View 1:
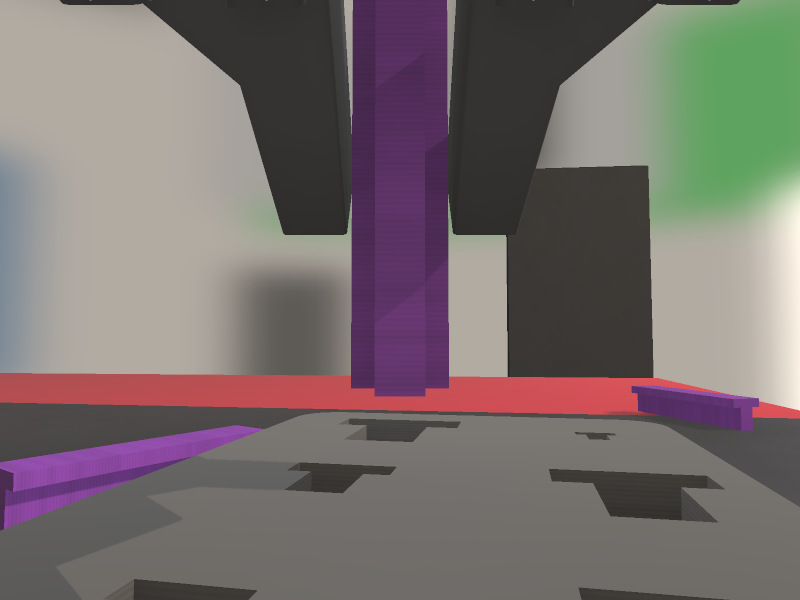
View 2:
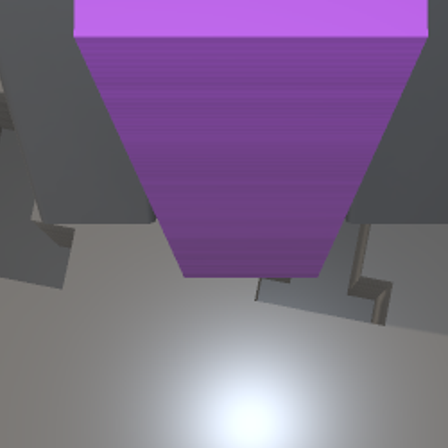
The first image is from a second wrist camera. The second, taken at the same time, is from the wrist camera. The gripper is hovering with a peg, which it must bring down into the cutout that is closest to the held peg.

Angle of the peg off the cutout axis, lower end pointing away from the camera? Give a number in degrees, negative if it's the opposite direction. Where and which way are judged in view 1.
0
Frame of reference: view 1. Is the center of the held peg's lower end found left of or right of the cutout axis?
right
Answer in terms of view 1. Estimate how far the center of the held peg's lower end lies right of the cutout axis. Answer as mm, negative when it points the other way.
8.5
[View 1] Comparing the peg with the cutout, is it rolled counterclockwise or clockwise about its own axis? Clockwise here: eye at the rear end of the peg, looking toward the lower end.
counterclockwise
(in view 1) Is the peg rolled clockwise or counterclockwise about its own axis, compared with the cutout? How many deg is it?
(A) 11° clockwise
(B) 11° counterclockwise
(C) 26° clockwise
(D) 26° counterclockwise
B
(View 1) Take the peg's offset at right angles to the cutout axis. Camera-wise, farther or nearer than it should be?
Nearer
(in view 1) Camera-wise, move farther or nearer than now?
Farther
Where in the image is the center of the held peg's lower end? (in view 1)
(399, 390)
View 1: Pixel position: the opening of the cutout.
(331, 476)
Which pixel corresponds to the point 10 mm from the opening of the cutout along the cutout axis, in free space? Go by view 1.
(332, 397)
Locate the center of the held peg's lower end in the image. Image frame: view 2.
(250, 211)
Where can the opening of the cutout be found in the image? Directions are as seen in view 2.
(332, 248)
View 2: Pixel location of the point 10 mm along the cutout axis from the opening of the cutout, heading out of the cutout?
(340, 231)
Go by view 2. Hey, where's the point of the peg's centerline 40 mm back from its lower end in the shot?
(250, 69)
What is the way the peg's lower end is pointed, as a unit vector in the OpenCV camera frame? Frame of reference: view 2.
[0.00, 0.08, 1.00]
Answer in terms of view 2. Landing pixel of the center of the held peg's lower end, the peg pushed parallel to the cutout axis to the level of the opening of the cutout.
(250, 232)
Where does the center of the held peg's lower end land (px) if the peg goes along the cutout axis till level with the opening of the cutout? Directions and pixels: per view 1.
(399, 480)
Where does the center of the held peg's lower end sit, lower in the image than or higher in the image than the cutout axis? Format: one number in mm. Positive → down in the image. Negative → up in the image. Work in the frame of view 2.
-1.8
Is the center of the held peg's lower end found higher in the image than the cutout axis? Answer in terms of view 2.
yes
